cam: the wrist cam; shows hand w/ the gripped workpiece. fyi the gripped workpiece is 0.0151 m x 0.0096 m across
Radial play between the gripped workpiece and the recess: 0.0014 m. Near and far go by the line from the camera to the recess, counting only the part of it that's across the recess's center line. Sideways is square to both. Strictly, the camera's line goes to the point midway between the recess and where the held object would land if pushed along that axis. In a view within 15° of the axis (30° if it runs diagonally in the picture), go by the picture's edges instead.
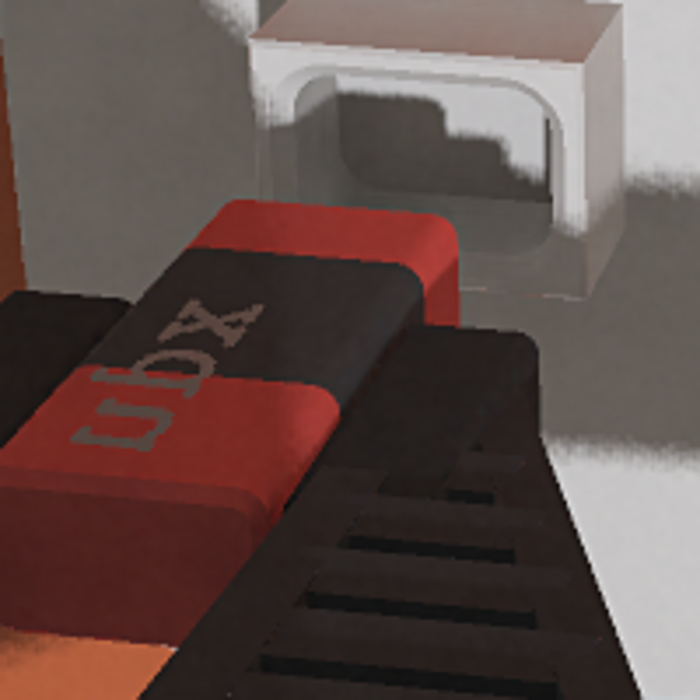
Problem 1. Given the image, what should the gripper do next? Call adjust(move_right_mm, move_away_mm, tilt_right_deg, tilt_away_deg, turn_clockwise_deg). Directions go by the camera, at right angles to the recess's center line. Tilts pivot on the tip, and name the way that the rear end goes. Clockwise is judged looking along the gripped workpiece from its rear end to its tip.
adjust(-0.1, -0.1, 0, 0, 0)

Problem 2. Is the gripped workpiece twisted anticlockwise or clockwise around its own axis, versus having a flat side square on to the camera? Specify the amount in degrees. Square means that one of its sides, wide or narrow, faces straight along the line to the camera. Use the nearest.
Anticlockwise, 35 degrees
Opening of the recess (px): (417, 173)
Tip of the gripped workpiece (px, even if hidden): (343, 272)
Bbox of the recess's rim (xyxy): [284, 78, 548, 266]
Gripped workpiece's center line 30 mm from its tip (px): (135, 547)
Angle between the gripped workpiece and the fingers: 0 degrees
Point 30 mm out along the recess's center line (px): (246, 399)
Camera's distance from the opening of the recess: 16.4 cm

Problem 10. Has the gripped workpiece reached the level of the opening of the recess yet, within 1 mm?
No
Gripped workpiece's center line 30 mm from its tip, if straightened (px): (135, 547)
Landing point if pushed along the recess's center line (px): (417, 174)
